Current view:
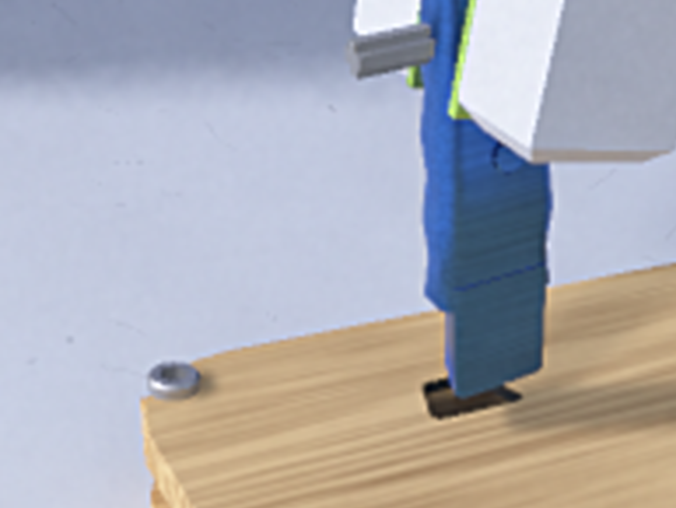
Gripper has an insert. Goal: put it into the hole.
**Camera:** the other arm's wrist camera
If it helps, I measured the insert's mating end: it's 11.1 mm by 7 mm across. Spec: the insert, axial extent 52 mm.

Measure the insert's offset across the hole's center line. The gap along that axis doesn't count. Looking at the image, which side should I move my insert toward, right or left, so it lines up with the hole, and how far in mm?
Left, 2.2 mm

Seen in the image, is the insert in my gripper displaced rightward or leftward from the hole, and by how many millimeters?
Rightward, 2.2 mm

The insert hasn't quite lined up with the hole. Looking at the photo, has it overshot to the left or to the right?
It has overshot to the right.

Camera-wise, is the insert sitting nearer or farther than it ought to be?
nearer

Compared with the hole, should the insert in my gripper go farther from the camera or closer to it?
It should go farther from the camera.

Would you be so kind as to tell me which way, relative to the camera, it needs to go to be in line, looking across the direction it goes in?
Away from the camera

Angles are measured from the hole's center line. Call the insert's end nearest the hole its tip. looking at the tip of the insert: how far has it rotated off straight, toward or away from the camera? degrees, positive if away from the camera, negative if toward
+5°

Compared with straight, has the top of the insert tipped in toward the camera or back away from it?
It has tipped 5 degrees in toward the camera.

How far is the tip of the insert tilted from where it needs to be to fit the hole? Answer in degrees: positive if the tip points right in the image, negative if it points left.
+4°
